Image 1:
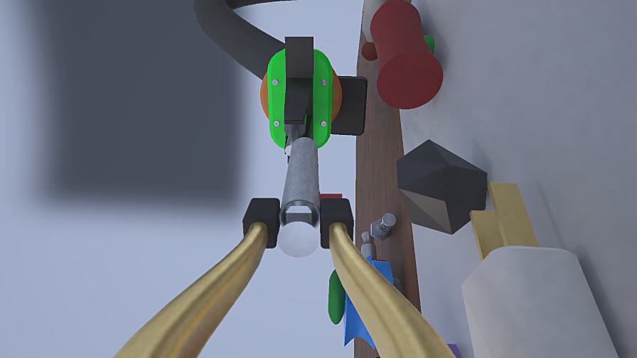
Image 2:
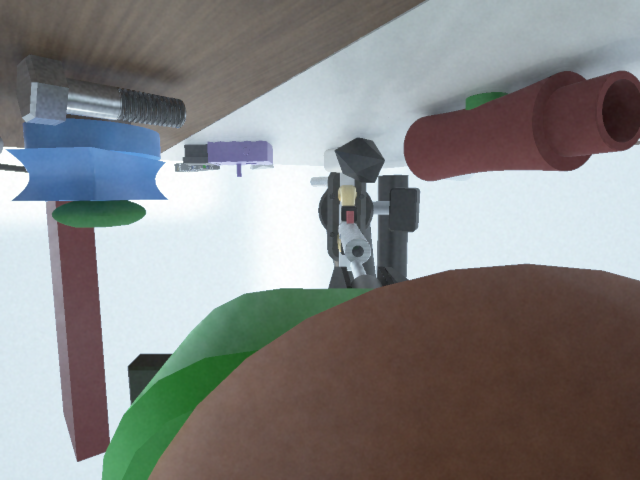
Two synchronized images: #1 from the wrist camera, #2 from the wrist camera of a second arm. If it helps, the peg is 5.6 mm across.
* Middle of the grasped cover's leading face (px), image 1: [304, 149]
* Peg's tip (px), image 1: [290, 150]
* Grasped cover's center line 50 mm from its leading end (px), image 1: [301, 192]
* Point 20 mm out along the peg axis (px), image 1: [288, 164]
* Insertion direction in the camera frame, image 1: [0.00, -0.37, 0.93]
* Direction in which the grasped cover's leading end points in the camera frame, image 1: [0.00, -0.37, 0.93]
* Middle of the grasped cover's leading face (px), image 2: [357, 251]
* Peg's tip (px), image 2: [356, 265]
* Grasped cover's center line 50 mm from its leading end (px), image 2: [350, 235]
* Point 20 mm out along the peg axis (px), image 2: [352, 256]
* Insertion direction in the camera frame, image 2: [0.00, 0.17, -0.99]
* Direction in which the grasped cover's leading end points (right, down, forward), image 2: [0.00, 0.17, -0.99]
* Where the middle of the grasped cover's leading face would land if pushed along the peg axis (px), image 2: [358, 251]
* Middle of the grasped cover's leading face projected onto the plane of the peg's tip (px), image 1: [304, 149]
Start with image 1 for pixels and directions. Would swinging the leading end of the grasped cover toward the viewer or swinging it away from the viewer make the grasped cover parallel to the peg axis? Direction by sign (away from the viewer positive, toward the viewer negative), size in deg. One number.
0
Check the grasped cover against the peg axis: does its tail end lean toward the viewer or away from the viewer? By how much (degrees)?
0°
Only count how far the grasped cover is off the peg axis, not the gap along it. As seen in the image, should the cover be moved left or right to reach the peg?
Left
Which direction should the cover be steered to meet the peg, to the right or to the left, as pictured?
It should be steered to the left.
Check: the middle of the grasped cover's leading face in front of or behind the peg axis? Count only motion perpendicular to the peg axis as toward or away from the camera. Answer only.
In front
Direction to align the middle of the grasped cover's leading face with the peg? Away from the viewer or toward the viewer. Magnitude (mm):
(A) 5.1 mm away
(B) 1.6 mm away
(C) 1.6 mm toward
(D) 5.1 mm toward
B
